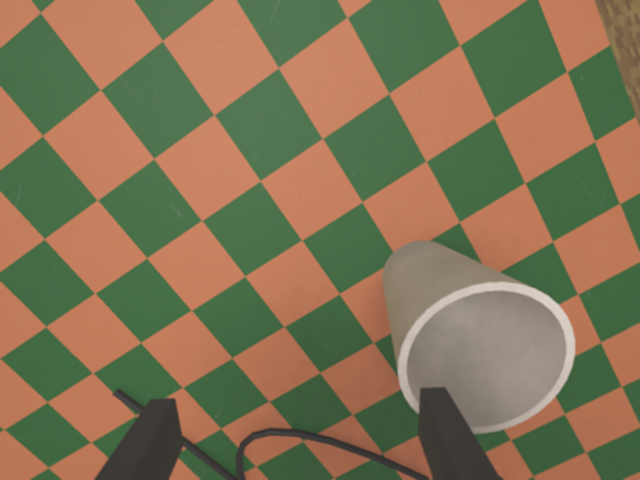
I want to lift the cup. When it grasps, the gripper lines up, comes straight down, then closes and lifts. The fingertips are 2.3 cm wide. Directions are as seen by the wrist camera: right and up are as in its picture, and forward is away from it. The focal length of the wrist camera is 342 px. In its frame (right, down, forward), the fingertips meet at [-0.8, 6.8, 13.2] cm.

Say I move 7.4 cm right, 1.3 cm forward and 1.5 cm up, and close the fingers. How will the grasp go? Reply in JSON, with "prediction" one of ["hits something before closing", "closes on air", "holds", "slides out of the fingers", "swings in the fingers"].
{"prediction": "holds"}

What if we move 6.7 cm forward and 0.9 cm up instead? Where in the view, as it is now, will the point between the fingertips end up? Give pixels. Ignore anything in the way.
[306, 342]
